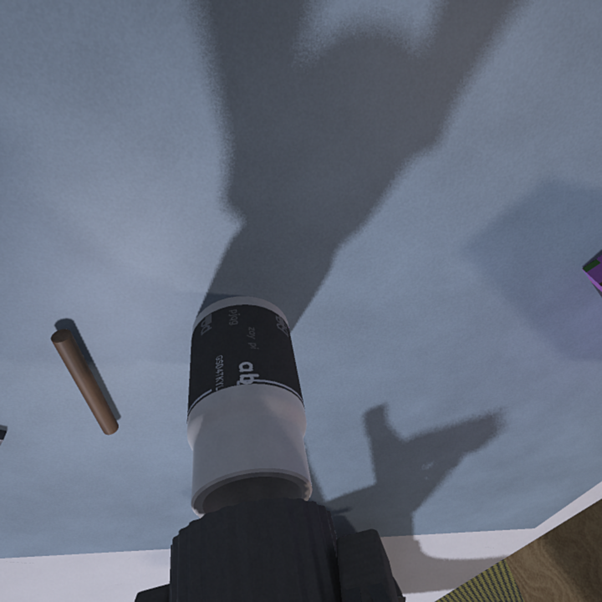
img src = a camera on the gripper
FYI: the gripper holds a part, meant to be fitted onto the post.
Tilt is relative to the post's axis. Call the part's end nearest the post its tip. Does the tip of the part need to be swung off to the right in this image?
Yes.
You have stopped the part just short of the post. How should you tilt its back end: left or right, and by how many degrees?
Left, 2°
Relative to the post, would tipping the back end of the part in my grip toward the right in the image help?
No
